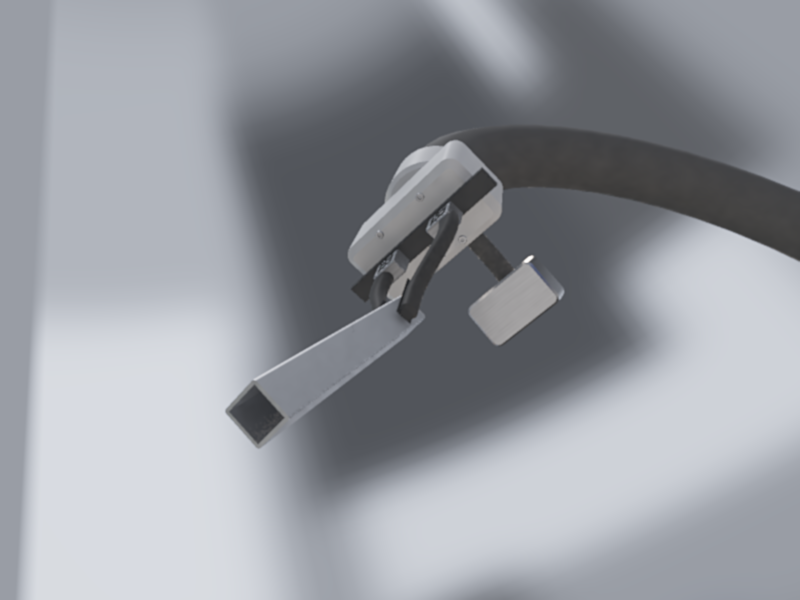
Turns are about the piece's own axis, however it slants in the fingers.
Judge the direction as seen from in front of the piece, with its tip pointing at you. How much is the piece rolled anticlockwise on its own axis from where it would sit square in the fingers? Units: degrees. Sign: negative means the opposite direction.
4.5

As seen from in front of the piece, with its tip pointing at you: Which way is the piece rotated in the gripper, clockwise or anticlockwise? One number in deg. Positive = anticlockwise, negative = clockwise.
4.5

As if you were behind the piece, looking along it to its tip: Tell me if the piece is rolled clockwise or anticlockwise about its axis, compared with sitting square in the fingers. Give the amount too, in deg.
4.5° clockwise

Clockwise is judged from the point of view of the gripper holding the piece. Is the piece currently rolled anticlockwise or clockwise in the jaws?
clockwise
